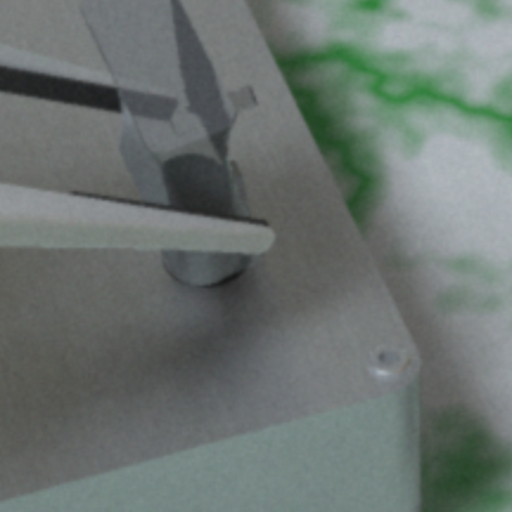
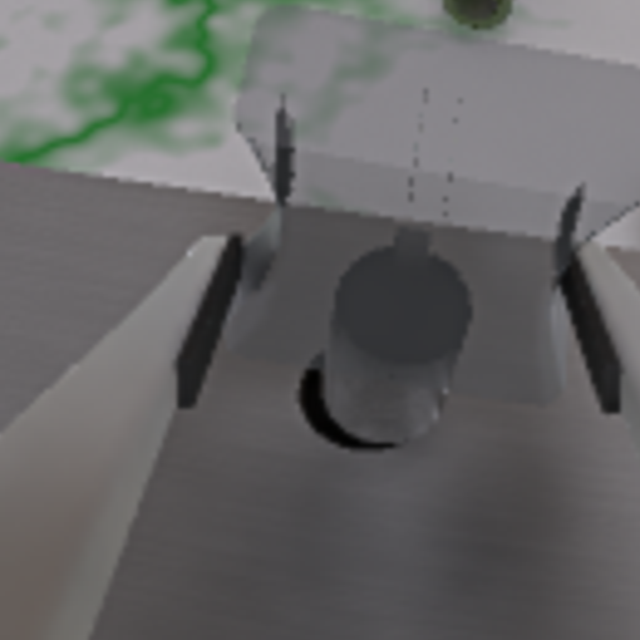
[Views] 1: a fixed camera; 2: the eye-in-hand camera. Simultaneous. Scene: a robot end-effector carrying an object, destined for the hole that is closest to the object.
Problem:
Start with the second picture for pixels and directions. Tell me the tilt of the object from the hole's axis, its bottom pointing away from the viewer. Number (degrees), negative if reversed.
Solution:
8.0
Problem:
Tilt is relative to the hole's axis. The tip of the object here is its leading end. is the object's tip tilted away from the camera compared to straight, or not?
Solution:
yes
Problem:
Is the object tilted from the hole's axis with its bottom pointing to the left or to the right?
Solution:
Left
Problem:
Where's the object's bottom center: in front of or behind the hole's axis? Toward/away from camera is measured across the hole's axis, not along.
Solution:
In front
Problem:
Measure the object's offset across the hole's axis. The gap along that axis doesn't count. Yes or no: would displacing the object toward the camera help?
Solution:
No
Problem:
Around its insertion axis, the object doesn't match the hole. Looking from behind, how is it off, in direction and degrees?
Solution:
Counter-clockwise by 3.2°
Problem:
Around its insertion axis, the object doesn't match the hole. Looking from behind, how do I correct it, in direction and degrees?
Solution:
Clockwise by 3.2°
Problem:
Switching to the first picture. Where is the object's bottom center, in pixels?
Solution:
(203, 253)
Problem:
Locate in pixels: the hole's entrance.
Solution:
(207, 254)
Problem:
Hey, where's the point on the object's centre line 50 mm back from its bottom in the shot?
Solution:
(158, 65)
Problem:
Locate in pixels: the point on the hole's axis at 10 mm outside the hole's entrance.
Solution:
(203, 212)
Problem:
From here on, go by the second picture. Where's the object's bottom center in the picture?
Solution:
(383, 390)
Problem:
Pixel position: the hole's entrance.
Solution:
(367, 393)
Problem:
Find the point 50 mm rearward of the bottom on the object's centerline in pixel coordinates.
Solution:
(450, 112)
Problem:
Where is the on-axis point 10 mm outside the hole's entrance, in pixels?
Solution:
(366, 339)
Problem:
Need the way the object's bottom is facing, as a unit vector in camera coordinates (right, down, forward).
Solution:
[-0.15, 0.61, 0.78]
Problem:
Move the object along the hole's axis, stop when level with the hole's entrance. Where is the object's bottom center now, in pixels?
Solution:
(383, 403)
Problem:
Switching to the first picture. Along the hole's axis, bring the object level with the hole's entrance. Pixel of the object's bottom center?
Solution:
(204, 264)
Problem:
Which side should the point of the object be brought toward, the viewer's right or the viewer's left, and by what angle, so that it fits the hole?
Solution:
The viewer's left, 4.7°
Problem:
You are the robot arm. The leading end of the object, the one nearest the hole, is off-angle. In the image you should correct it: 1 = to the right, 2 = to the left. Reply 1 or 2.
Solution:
2
